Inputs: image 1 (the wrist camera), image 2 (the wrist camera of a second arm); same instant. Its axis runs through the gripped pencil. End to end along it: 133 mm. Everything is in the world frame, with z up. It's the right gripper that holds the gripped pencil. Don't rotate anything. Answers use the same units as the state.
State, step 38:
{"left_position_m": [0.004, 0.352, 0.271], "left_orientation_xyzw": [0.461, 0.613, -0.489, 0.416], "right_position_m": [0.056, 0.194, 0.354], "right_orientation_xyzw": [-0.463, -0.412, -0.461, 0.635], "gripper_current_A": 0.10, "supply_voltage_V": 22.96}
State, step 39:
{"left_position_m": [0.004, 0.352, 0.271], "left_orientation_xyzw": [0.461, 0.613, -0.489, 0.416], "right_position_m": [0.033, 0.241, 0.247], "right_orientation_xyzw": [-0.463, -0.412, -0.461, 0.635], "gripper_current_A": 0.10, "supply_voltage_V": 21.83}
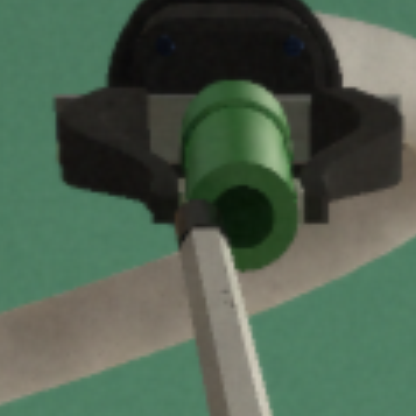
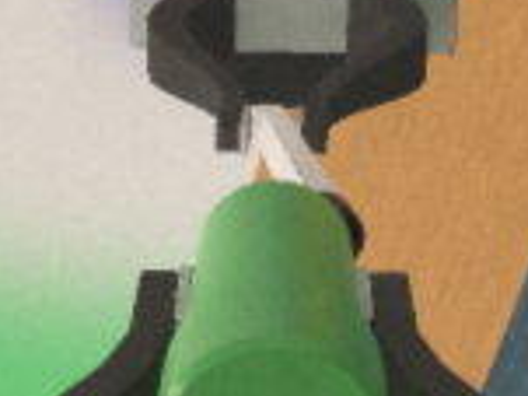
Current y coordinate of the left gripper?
0.352 m
